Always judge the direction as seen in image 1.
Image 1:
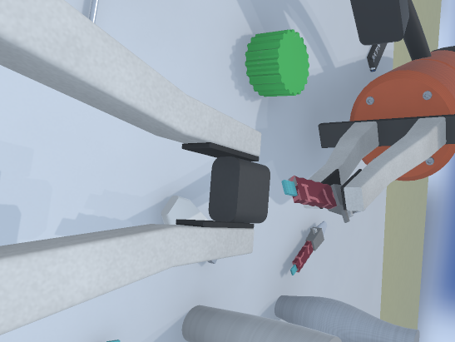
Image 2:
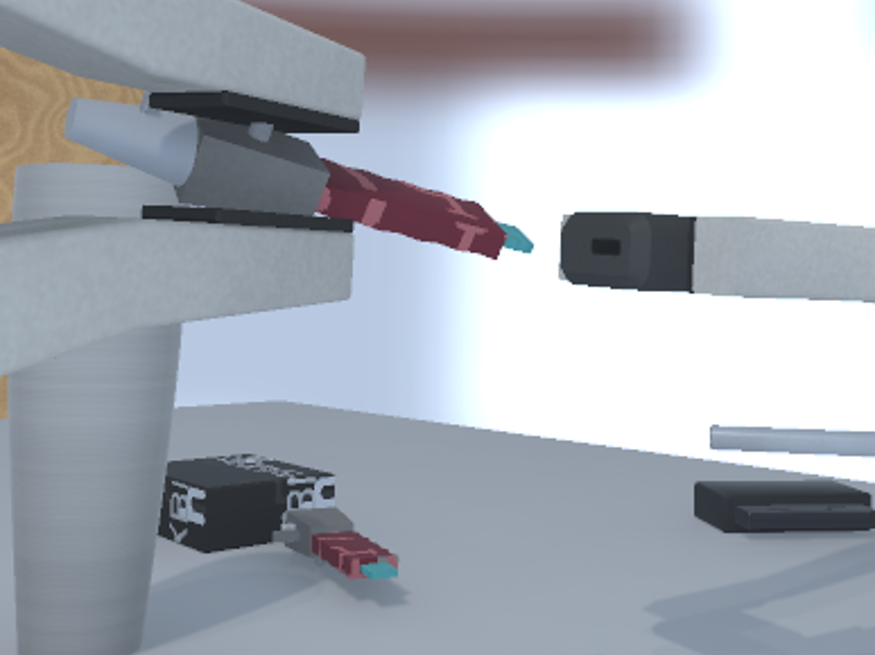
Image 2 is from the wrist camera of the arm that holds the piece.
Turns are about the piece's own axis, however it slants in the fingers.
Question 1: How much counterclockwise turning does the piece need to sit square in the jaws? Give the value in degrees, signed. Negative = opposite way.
-25.1
